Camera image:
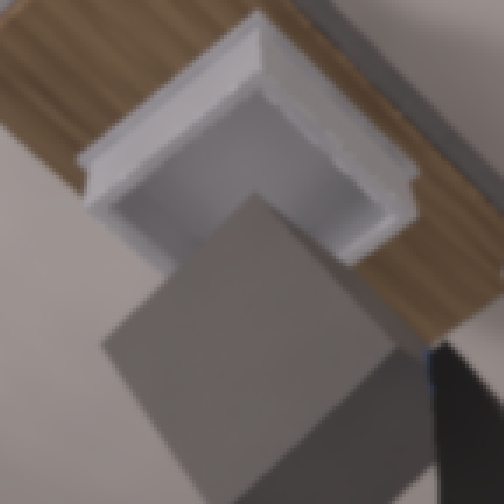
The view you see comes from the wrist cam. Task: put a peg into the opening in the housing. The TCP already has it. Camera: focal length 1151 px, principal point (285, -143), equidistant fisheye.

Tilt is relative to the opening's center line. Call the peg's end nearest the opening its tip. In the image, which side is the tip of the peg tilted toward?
Left
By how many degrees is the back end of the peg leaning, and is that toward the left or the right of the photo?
28°, toward the right.
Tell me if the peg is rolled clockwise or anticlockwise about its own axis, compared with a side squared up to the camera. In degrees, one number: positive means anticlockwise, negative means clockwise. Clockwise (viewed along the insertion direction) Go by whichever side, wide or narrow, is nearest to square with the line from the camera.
12
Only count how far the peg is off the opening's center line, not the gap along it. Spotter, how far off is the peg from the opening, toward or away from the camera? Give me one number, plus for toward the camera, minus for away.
+3.6 mm
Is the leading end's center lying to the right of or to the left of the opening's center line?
left
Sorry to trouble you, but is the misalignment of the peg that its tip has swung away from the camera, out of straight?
No
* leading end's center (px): (235, 307)
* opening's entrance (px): (251, 215)
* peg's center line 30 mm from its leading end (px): (334, 427)
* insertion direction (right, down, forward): [-0.05, -0.28, 0.96]
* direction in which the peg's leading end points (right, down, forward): [-0.52, -0.35, 0.78]
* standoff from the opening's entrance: 33.1 mm
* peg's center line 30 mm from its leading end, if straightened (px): (238, 431)
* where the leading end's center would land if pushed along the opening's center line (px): (233, 200)
